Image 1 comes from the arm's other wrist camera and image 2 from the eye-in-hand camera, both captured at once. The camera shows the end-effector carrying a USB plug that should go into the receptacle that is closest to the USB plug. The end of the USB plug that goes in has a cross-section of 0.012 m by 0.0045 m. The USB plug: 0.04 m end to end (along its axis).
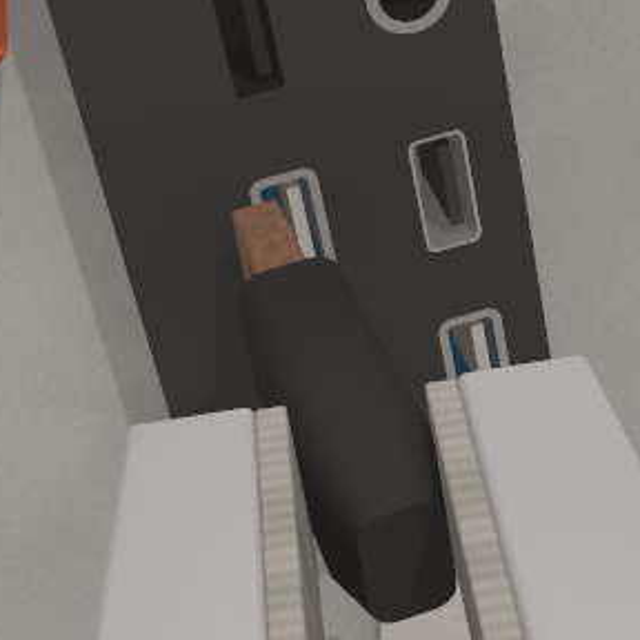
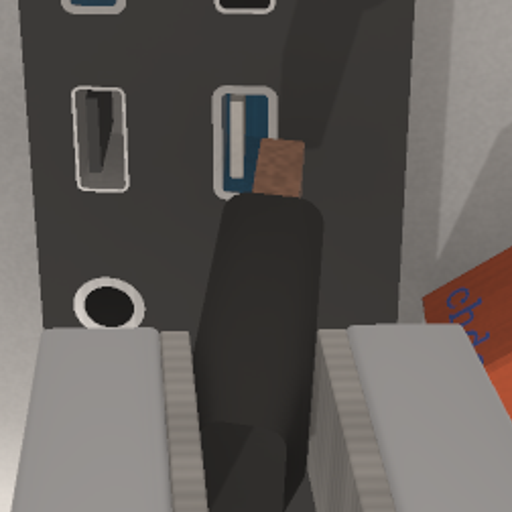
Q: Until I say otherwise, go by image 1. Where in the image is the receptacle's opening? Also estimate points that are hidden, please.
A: (295, 234)
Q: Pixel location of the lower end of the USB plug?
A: (263, 255)
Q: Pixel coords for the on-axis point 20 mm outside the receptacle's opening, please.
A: (340, 356)
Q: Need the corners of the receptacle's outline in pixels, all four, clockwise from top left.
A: (258, 189), (306, 175), (330, 277), (283, 290)
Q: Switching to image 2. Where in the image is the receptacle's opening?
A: (245, 144)
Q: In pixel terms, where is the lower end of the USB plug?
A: (280, 187)
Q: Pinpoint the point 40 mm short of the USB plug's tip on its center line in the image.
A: (241, 471)
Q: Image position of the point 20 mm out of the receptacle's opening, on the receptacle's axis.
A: (239, 255)
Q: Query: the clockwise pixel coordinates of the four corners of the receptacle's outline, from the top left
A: (221, 93), (268, 94), (267, 193), (222, 191)
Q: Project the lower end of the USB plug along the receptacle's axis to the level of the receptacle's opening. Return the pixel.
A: (280, 161)
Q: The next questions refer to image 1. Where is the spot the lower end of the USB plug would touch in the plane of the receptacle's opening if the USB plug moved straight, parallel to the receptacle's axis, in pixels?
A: (254, 227)
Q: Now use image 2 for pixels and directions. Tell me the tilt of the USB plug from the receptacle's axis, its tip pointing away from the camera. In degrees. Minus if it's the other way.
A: 0
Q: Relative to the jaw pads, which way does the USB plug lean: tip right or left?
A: Right
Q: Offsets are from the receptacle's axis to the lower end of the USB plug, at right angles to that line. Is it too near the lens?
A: No
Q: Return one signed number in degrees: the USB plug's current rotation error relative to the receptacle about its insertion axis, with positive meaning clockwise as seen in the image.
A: 2
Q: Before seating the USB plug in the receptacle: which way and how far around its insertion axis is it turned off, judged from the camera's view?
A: clockwise 2°
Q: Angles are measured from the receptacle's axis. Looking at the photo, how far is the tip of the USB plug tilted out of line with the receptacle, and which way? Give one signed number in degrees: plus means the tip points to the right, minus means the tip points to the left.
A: 4°
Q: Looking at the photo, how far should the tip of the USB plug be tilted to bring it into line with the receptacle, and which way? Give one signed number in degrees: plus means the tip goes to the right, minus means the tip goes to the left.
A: -4°
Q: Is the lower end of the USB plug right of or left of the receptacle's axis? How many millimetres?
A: Right, 3.9 mm
